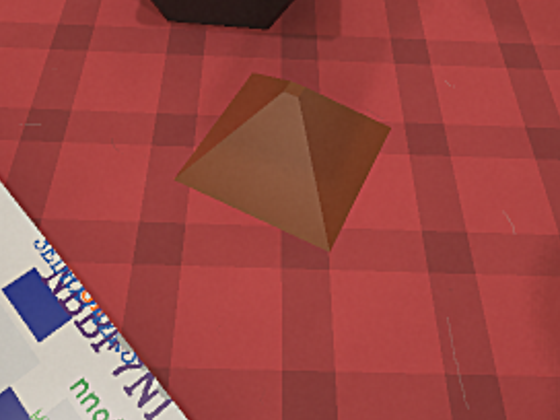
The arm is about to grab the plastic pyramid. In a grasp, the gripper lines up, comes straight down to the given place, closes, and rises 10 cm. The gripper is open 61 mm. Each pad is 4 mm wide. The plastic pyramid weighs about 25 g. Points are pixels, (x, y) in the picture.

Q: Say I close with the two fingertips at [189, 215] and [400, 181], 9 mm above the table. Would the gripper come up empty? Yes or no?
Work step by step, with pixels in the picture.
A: Way in: clear.
The fingers overlap it by 4 mm from their tips.
They meet a corner or a slope.
That's too steep for friction to hold.
Answer: Yes
